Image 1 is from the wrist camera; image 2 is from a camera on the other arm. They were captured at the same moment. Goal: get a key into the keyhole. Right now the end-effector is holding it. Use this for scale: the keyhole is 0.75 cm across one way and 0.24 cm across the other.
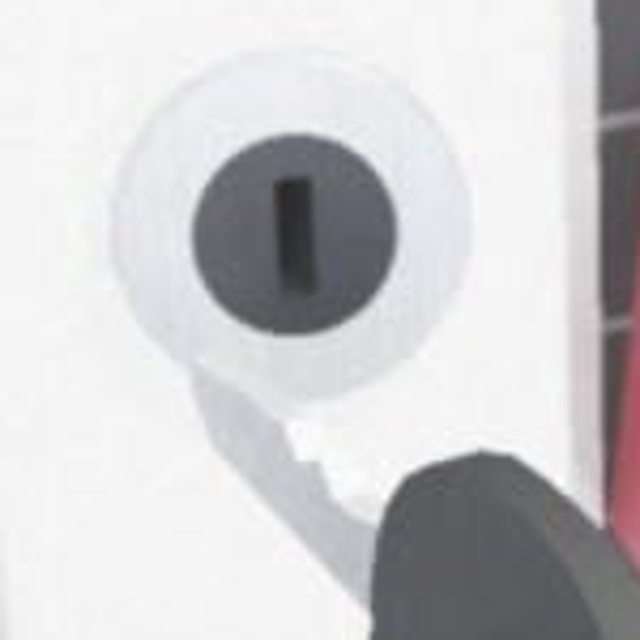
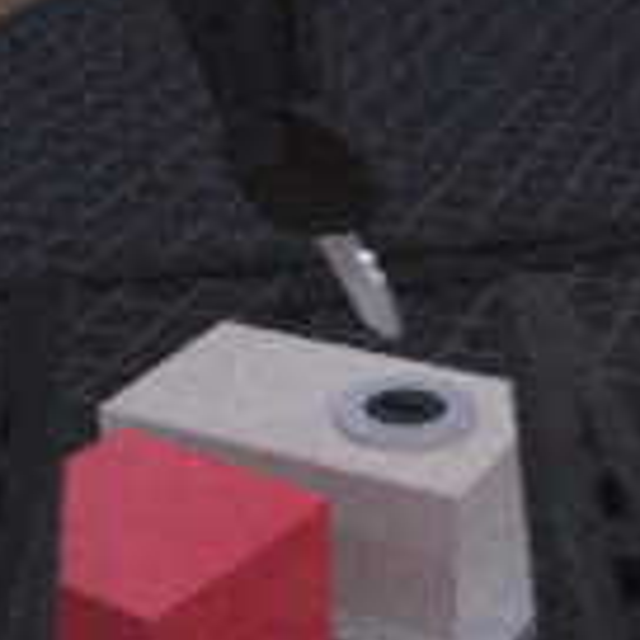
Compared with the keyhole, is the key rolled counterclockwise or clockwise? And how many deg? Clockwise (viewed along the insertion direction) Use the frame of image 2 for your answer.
Clockwise, 2.6°
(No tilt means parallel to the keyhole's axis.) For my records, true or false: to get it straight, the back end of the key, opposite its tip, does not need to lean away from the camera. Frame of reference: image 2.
False
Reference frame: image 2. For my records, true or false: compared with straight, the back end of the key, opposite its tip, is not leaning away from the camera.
True
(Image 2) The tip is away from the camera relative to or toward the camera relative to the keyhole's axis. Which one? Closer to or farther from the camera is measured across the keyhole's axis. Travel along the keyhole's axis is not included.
Away
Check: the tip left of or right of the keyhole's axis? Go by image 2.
Left
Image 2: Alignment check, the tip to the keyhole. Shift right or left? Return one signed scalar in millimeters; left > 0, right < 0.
-2
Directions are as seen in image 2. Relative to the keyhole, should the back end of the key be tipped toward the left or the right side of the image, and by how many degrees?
Toward the right side, 24.5 degrees
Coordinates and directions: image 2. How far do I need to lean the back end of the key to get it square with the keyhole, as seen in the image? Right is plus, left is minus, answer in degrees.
24.5°
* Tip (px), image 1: [206, 368]
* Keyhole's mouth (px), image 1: [295, 236]
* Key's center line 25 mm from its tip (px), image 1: [426, 597]
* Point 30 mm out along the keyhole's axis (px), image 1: [368, 382]
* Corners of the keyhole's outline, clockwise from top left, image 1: [272, 179], [311, 175], [318, 292], [279, 296]
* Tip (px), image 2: [395, 332]
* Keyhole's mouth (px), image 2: [405, 406]
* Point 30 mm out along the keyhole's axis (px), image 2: [407, 227]
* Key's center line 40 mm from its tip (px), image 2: [283, 136]
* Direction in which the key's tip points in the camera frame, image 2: [0.46, 0.74, 0.49]
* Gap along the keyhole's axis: 9 mm
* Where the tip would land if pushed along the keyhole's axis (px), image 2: [395, 383]
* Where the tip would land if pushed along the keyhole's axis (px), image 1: [191, 325]
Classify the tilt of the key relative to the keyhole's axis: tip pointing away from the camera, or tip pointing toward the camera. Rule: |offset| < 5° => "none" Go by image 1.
Toward
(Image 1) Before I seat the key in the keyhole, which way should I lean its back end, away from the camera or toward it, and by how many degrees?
Toward the camera, by 23.4 degrees.
